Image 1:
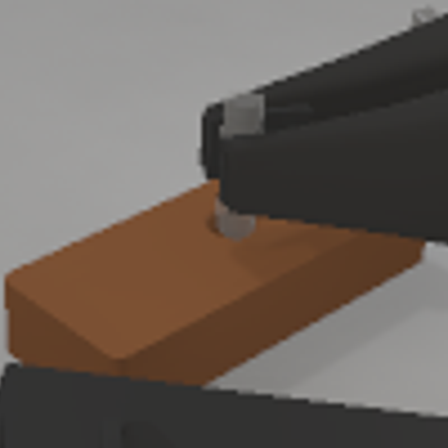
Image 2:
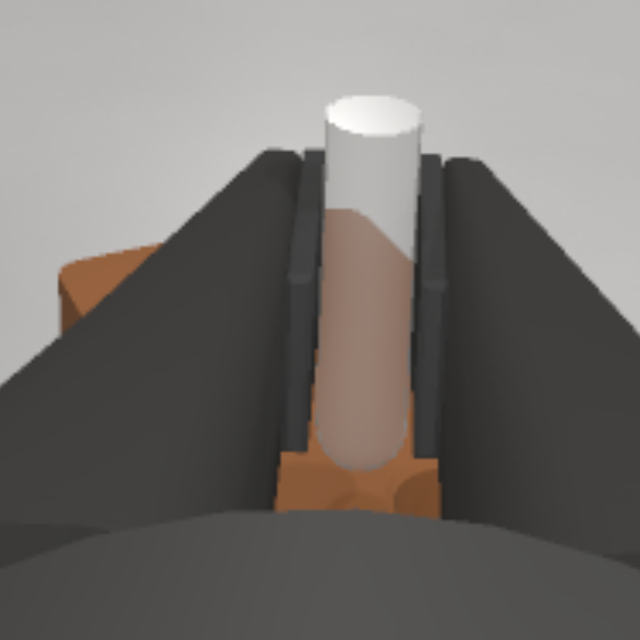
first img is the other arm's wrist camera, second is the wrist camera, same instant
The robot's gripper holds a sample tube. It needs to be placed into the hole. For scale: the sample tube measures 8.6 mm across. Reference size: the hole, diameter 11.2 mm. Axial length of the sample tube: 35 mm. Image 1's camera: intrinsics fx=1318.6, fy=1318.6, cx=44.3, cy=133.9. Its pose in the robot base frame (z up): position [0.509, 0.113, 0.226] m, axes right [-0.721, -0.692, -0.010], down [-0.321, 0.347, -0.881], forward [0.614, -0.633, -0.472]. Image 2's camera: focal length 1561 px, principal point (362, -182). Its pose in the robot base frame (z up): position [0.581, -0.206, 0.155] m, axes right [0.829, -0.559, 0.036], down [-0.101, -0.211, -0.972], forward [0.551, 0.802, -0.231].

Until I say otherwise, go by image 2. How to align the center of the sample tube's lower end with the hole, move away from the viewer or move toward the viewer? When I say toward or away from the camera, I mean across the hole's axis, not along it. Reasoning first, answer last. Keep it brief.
Image 2: tip at (359, 461), hole at (453, 498)
Image 1: tip at (235, 235), hole at (230, 222)
Let g be the gap along the axis, d the offset away from image 2's camera, and s the offset to the right in image 2
s ≈ -8.9 mm
In image 2 it looks 2.4 mm out along the axis: 0.8 g + 0.6 d + 0.02 s = 2.4
In image 1 it looks 1.2 mm across the axis (right is positive): -0.95 d - 0.31 s = 1.2
Solving: g = 2.0 mm, d = 1.6 mm
=> Toward
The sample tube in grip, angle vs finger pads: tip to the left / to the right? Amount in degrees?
0°
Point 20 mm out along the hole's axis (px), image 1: (235, 148)
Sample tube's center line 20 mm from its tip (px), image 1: (240, 159)
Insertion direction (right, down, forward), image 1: [0.01, 0.88, 0.47]
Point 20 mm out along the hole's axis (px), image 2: (464, 305)
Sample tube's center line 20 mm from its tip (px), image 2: (367, 268)
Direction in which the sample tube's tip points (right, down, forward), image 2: [-0.04, 0.97, 0.23]
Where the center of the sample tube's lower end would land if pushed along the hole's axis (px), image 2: (358, 480)
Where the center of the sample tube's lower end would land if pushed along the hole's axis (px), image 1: (234, 243)
